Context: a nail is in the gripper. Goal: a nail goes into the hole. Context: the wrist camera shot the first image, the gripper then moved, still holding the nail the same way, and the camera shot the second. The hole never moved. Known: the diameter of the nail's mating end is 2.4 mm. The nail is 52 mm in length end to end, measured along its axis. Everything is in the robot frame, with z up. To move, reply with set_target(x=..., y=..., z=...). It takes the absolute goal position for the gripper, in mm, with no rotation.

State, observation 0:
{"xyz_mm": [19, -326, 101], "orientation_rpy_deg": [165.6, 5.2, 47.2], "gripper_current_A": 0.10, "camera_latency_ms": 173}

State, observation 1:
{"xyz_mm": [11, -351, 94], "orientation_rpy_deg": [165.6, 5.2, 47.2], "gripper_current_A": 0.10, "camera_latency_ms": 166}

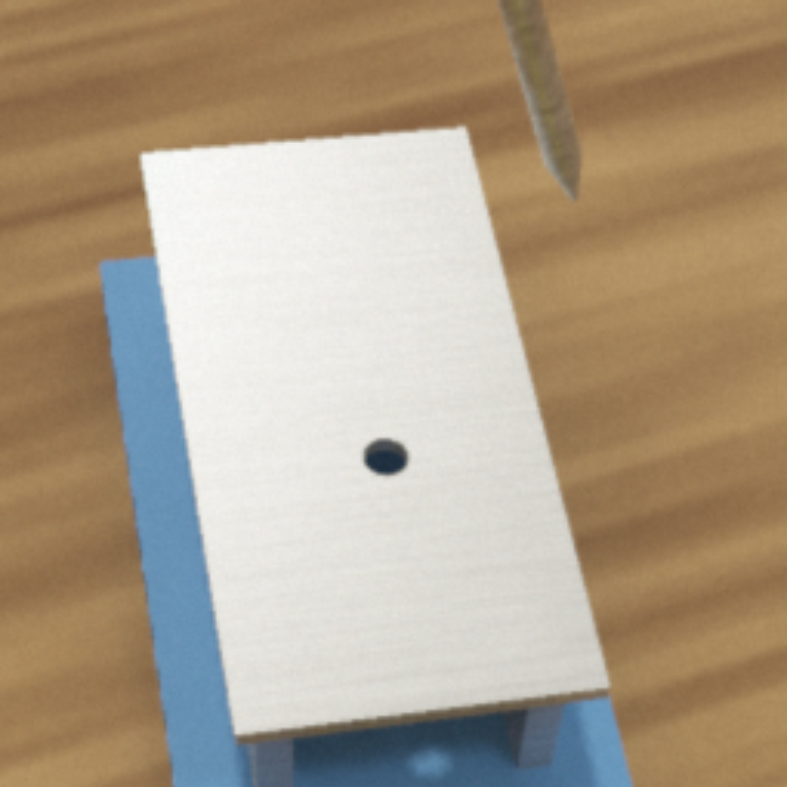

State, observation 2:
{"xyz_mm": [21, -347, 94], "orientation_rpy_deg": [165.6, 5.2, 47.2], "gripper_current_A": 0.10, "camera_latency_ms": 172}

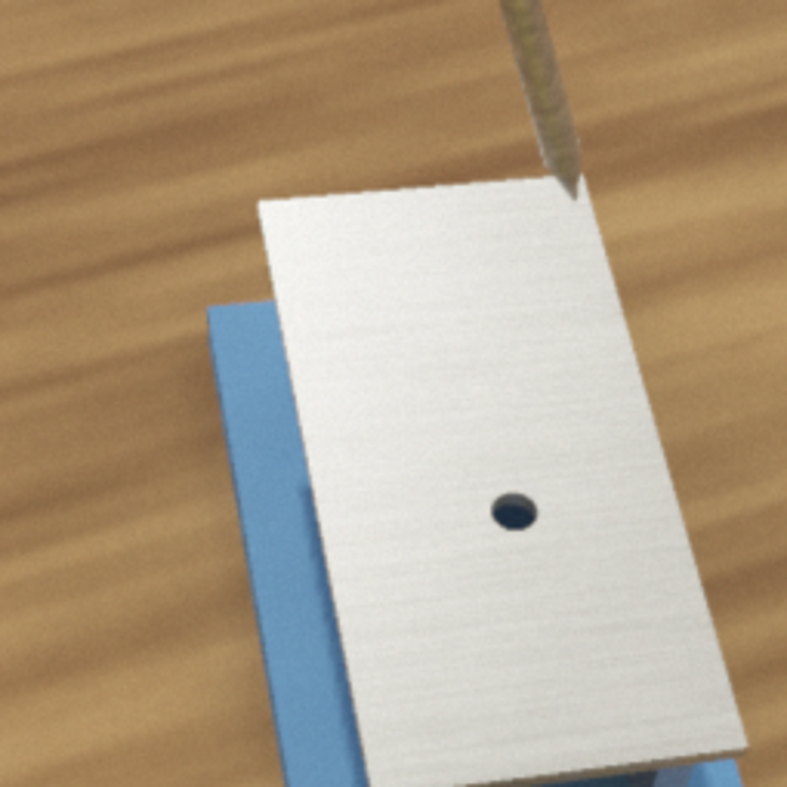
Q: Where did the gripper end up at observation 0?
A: [19, -326, 101]
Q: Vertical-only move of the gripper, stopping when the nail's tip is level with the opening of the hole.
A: set_target(x=21, y=-347, z=51)
